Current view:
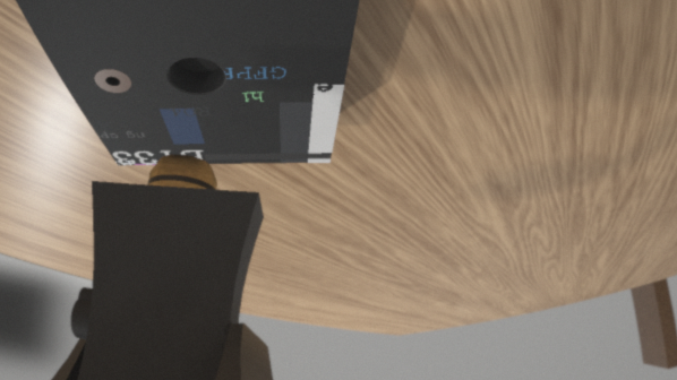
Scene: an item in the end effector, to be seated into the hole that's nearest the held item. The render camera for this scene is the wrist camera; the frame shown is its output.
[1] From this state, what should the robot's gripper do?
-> Tilt the item's back end 3.4° to the right and 4.8° nearer to the camera, pivoting on its tip. Shift the item 0.66 cm further from the camera. Then push it straight in.
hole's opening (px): (196, 77)
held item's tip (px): (185, 165)
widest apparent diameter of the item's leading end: 53 px
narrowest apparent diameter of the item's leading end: 20 px
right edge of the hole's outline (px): (224, 80)
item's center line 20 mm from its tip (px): (172, 261)
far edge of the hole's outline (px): (194, 93)
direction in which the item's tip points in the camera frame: [0.03, -0.92, 0.39]
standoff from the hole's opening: 2.80 cm
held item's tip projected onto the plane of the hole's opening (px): (198, 60)
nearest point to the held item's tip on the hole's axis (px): (184, 178)
